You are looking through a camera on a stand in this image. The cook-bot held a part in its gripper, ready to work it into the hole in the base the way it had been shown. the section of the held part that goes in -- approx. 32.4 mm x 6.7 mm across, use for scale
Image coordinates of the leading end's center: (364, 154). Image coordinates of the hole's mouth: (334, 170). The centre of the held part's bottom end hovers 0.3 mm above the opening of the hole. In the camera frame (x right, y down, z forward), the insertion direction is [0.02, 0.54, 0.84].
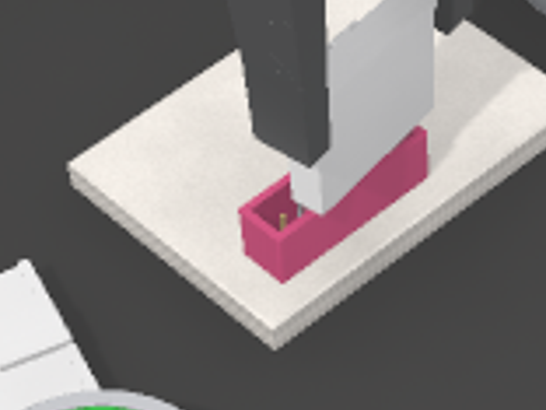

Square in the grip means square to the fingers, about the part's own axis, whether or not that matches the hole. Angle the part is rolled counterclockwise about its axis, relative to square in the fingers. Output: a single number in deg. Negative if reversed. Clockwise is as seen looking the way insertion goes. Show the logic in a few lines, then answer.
Across its leading end, its midline runs from (349, 146) to (379, 162)
Square in the fingers, that would run from (349, 146) to (379, 162)
So it's rolled about 0°
Answer: 0
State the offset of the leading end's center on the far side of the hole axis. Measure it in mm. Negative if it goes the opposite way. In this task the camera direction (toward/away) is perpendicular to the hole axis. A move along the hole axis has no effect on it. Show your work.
Leading end at (364, 154), hole at (334, 170)
Gap along the axis ≈ 0.3 mm
Pushed straight in, it lands at (364, 155)
Its miss has a component of 13.5 px away from the camera
Scale that way ≈ 4.15 px/mm
Offset = 13.5 / 4.15 = 3.3 mm
Answer: 3.3
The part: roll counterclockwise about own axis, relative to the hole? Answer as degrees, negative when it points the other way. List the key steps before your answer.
Across its leading end, its midline runs from (349, 146) to (379, 162)
Matched to the hole, that would run from (351, 144) to (377, 163)
So it's rolled about 9° counterclockwise
Answer: 9
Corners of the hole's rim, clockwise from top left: (250, 209), (387, 112), (416, 133), (278, 232)
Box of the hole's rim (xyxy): [250, 112, 416, 232]
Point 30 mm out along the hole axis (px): (325, 39)
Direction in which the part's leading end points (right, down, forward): [0.02, 0.55, 0.84]
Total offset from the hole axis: 6.4 mm
